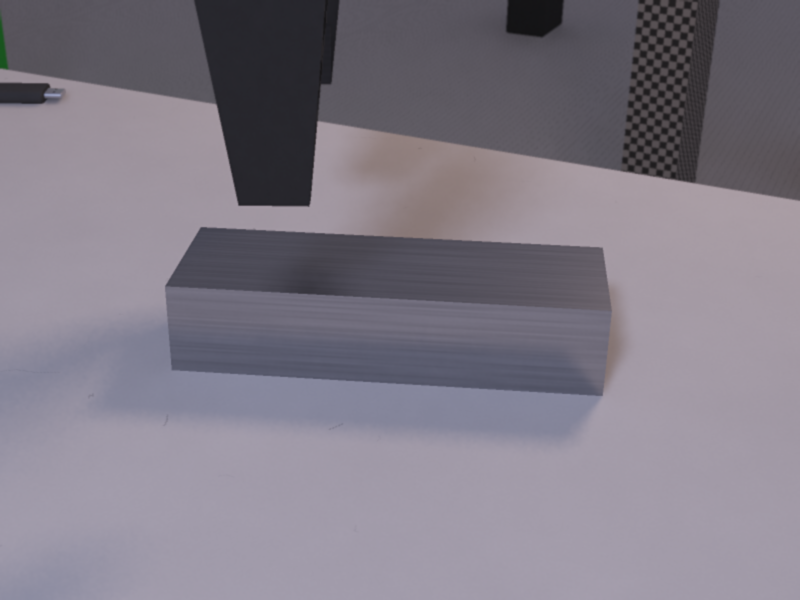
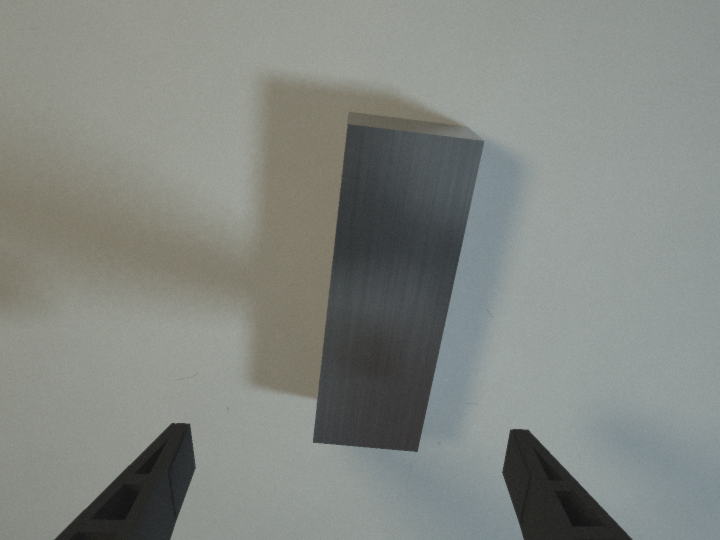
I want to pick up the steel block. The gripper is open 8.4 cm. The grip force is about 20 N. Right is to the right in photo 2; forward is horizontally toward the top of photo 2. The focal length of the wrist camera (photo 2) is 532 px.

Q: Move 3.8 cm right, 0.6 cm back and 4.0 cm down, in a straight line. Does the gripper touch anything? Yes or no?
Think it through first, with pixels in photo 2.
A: Path of the gripper's tip: [350, 448] to [463, 378]
Height above the table: 5.4 cm to 1.4 cm
After 4.5 cm, a finger hits the steel block at [317, 408].
Answer: Yes

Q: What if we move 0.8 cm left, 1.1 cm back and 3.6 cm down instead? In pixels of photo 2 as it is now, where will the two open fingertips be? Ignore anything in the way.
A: [204, 395] and [452, 400]
